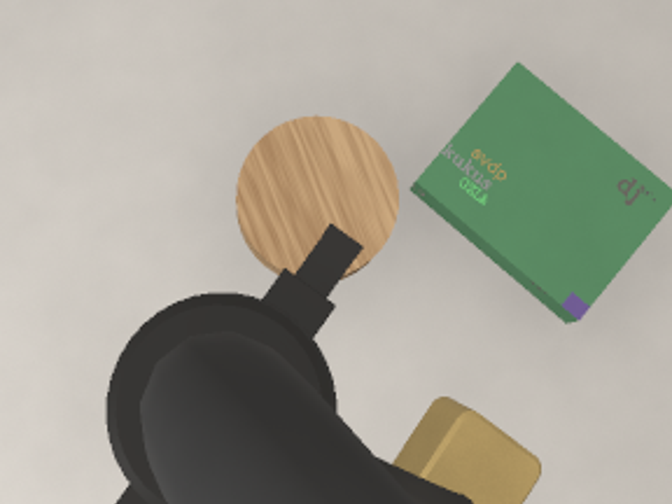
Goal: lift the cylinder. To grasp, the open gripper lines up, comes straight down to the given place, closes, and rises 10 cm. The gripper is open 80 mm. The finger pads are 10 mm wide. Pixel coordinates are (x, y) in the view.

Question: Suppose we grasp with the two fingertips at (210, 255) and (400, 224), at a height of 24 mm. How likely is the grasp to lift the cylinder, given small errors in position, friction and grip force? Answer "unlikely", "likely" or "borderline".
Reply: borderline
